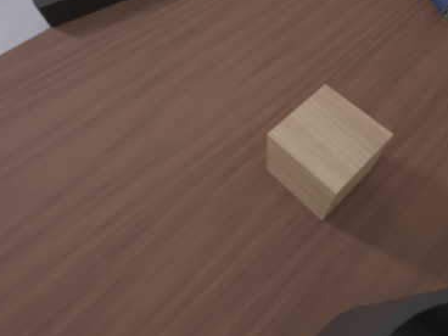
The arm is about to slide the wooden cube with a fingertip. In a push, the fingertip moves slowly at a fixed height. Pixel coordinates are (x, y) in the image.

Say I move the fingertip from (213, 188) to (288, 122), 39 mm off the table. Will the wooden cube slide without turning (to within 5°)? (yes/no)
no
